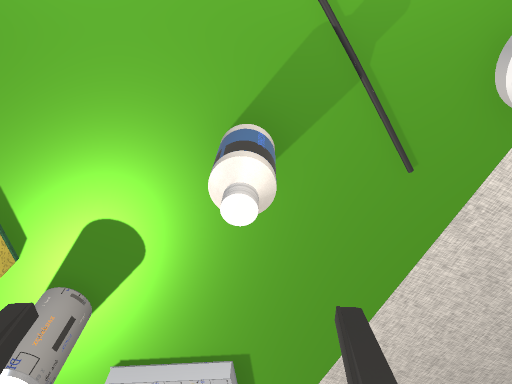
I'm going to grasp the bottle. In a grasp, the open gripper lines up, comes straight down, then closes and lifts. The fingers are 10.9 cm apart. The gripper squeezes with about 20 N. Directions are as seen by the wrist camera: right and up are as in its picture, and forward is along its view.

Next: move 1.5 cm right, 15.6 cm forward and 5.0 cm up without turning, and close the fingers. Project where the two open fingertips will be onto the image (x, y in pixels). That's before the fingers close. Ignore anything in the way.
[174, 182] and [310, 182]

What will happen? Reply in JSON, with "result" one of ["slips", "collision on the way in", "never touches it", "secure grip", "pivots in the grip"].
{"result": "secure grip"}
